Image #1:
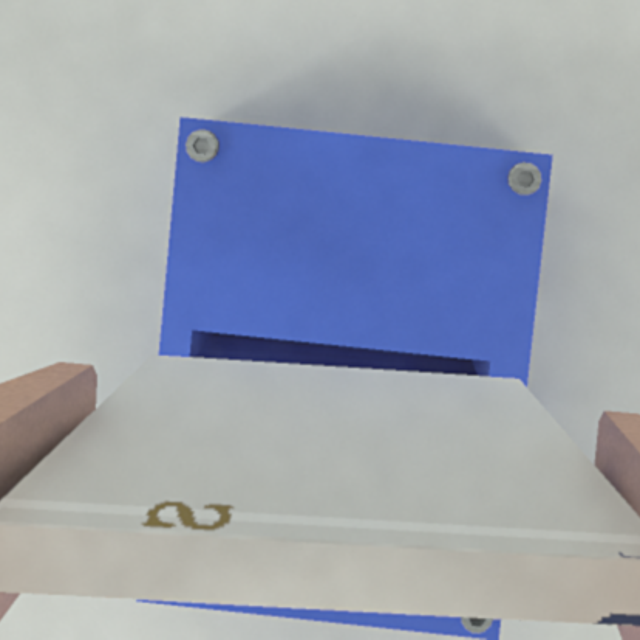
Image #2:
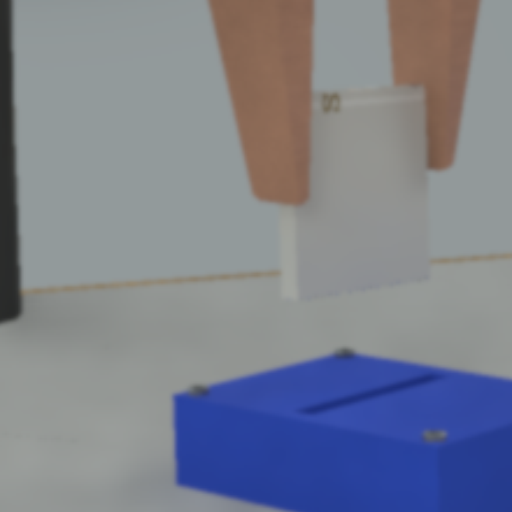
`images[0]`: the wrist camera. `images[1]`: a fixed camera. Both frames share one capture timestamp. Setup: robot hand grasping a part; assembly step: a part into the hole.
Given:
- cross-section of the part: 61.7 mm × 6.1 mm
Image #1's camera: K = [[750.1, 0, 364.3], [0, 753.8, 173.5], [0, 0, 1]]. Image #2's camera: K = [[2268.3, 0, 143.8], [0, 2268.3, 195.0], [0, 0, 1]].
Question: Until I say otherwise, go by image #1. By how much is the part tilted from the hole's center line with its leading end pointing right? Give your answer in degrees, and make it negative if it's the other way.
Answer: -2

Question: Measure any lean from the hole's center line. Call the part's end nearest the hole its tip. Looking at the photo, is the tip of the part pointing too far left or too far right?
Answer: It's pointing too far left.

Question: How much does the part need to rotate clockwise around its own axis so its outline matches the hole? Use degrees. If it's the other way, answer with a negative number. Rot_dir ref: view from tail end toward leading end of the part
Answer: +2

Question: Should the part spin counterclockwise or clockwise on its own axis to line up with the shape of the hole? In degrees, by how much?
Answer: Clockwise, 2 deg

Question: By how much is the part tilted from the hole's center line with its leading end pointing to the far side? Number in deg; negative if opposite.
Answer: +3

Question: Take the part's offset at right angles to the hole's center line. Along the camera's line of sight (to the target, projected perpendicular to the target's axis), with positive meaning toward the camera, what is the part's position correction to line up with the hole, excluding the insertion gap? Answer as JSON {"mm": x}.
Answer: {"mm": -5.5}
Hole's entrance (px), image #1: [339, 362]
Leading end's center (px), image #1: [335, 384]
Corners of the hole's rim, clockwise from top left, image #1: [191, 329], [490, 361], [486, 395], [188, 364]
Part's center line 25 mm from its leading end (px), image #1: [334, 437]
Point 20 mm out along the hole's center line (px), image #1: [333, 394]
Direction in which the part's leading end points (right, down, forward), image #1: [-0.03, 0.00, 1.00]
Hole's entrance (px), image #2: [374, 393]
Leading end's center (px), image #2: [358, 288]
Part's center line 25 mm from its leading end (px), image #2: [355, 205]
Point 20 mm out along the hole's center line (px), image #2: [372, 327]
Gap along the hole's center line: 0.0312 m
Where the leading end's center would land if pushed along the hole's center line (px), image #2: [361, 390]
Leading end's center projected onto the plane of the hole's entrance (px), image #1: [343, 336]

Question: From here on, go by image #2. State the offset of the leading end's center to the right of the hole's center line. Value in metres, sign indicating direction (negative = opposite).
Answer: -0.0039

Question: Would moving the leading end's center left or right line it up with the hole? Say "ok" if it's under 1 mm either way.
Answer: Right

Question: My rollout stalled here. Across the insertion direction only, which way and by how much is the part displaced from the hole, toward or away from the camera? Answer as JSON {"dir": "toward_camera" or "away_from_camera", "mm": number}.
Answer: {"dir": "away_from_camera", "mm": 3.9}
